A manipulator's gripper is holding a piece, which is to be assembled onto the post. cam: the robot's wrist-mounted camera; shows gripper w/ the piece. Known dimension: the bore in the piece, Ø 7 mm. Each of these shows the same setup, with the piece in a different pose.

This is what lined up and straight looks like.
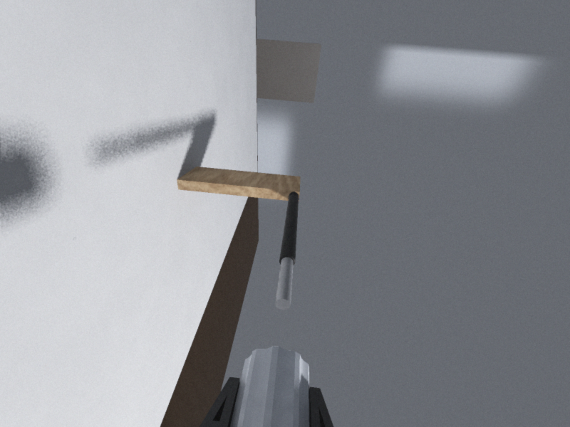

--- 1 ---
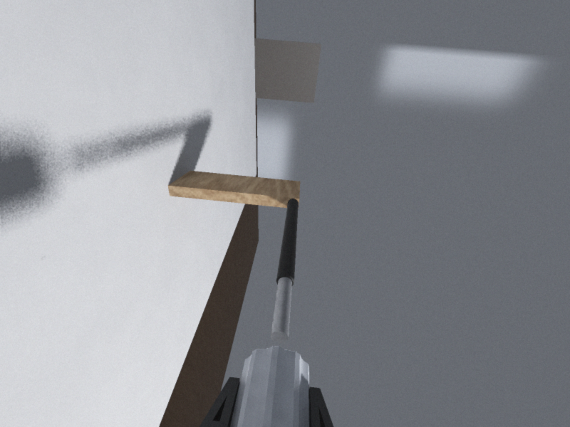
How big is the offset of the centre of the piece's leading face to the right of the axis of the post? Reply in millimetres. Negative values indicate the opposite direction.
0.0
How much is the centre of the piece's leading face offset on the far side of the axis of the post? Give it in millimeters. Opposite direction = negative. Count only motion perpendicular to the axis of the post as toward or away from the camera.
0.1
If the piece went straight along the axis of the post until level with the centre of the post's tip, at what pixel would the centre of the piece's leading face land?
[279, 337]
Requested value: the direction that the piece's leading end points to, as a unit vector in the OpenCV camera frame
[0.07, -0.46, 0.89]

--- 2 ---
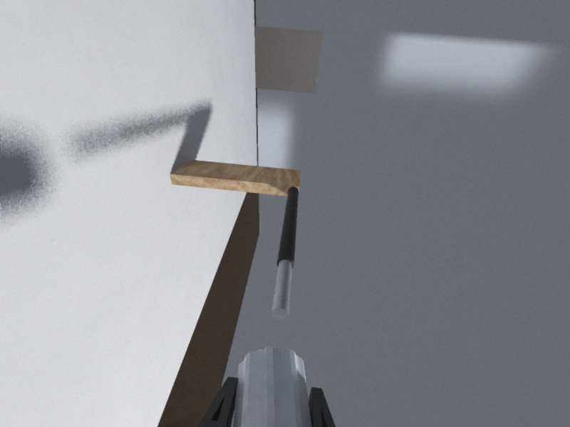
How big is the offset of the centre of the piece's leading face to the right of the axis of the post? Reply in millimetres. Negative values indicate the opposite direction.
-1.0
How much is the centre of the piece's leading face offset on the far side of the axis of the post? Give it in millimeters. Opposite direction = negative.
3.2
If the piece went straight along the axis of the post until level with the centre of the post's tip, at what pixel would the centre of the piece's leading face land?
[276, 318]
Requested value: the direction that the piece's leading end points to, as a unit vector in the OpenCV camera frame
[-0.08, -0.49, 0.87]

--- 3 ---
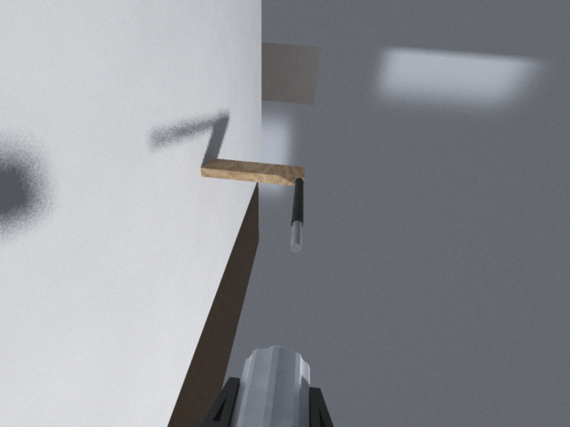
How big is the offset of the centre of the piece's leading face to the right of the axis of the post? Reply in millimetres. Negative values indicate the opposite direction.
-4.2
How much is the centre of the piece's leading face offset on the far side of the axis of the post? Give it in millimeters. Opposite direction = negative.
0.5
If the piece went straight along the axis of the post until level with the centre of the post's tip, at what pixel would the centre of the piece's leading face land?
[288, 248]
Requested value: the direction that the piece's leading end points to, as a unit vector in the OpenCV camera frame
[0.09, -0.42, 0.90]

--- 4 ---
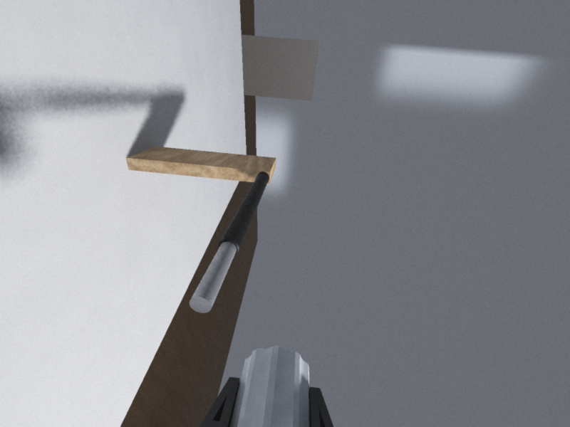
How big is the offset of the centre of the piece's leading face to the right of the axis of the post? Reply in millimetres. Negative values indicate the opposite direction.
28.0
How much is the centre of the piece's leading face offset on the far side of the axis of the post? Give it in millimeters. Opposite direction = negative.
18.8
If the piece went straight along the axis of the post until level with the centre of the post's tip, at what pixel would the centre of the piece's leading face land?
[277, 361]
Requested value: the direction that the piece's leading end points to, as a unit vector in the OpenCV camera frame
[0.07, -0.46, 0.89]
